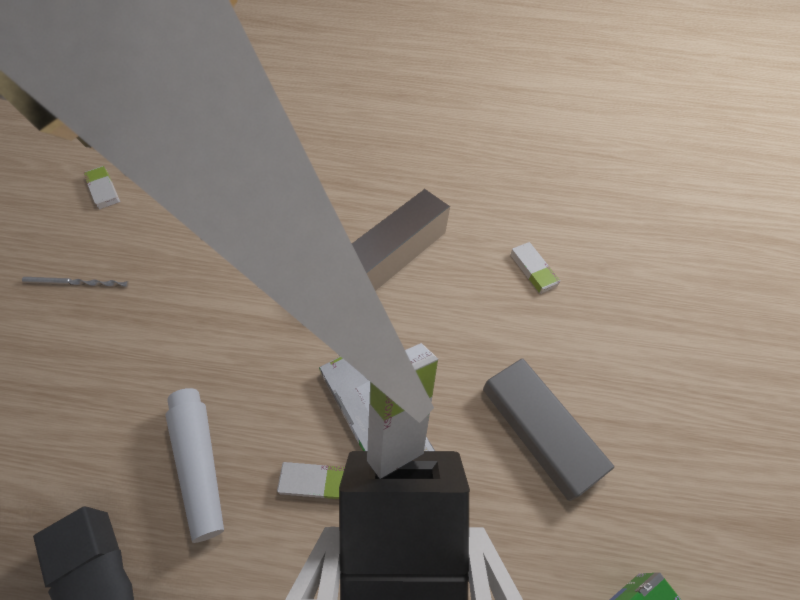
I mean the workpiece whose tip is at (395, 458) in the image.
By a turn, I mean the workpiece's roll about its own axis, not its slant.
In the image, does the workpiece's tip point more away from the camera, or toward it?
Away
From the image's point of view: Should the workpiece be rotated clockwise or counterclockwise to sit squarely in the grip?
Clockwise
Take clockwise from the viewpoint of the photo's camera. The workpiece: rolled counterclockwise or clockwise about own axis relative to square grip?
Counterclockwise
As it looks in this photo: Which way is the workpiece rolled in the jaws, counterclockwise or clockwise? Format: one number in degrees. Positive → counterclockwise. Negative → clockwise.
+7
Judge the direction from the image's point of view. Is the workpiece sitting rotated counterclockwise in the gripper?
Yes
